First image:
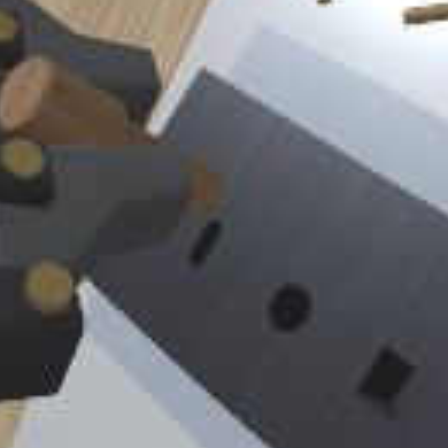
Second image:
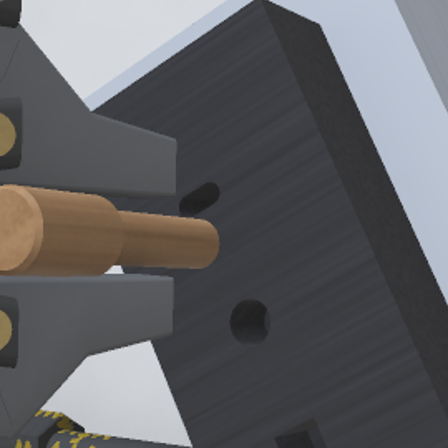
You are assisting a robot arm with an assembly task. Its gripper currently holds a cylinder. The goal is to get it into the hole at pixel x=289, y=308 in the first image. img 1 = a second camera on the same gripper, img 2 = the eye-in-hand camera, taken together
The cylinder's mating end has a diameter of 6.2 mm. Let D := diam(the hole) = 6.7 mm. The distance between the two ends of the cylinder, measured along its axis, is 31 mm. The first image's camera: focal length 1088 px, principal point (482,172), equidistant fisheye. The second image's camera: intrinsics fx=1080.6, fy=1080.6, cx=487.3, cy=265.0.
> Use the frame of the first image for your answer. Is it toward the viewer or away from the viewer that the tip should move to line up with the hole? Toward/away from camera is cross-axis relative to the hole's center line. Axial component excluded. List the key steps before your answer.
The first image: tip at (205,191), hole at (289,308)
The second image: tip at (198,243), hole at (250,322)
Let g be the gap along the axis, d the offset away from the first image's camera, and s the offset downward in the first image
s ≈ -9.0 mm
In the first image it looks 15.4 mm out along the axis: 0.63 g + 0.77 d + 0.04 s = 15.4
In the second image it looks -10.0 mm across the axis (down is positive): -0.84 d + 0.54 s = -10.0
Solving: g = 17.5 mm, d = 6.1 mm
=> Toward

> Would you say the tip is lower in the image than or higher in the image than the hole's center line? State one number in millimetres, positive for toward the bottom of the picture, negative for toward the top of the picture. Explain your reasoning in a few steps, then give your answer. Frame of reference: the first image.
Tip at (205,191), hole at (289,308)
Gap along the axis ≈ 17.4 mm
Pushed straight in, it lands at (285,232)
Its miss has a component of 66.6 px toward the top of the picture
Scale that way ≈ 7.37 px/mm
Offset = 66.6 / 7.37 = 9.0 mm
=> -9.0
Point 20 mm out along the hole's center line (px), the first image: (192,266)
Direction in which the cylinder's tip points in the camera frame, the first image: [0.44, 0.34, 0.83]
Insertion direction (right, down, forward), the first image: [0.44, 0.34, 0.83]
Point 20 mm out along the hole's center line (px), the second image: (159,326)
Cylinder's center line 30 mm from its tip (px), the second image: (14,230)
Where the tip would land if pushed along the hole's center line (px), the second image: (274,249)

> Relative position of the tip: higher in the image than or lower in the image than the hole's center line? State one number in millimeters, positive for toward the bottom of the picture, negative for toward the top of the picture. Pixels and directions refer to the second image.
-10.3

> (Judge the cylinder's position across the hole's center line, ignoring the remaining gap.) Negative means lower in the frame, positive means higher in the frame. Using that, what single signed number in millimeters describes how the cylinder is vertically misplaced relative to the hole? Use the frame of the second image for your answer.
+10.3 mm
